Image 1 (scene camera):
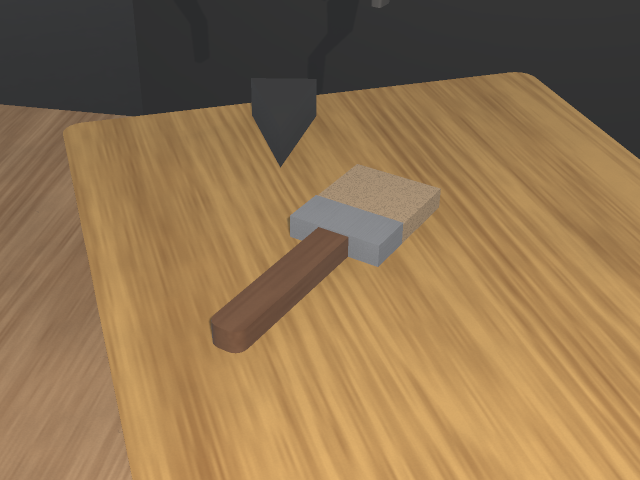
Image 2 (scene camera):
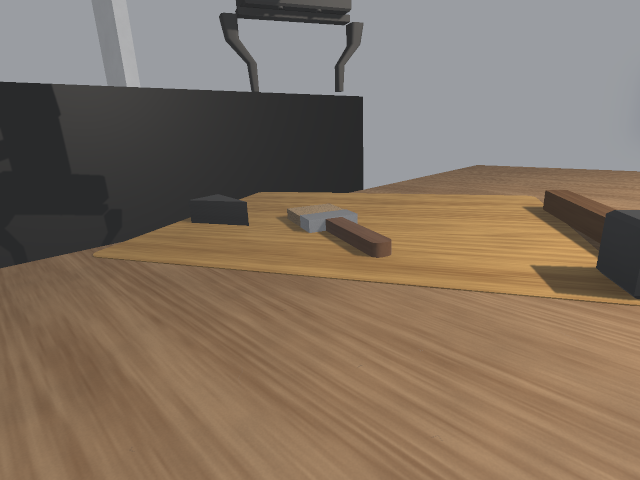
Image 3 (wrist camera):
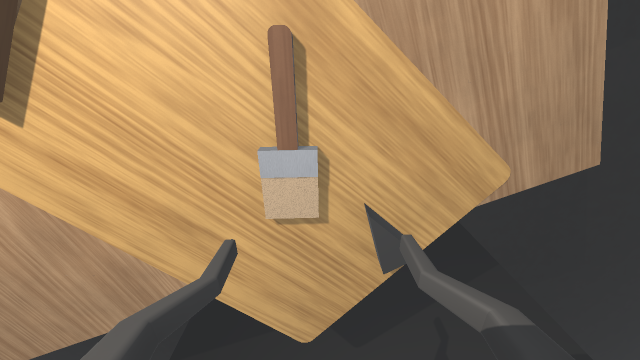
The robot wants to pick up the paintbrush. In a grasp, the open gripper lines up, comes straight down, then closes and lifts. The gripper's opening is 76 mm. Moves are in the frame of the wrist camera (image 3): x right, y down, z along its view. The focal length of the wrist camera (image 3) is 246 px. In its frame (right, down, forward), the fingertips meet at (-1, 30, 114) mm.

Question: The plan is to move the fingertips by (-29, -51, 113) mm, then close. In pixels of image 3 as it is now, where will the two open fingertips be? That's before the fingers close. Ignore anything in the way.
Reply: (247, 158) and (329, 156)

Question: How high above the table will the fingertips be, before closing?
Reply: 6 mm

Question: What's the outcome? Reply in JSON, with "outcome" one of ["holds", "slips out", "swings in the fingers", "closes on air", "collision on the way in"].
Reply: {"outcome": "holds"}

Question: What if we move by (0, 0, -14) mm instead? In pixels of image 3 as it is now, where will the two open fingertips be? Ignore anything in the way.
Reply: (225, 256) and (411, 251)
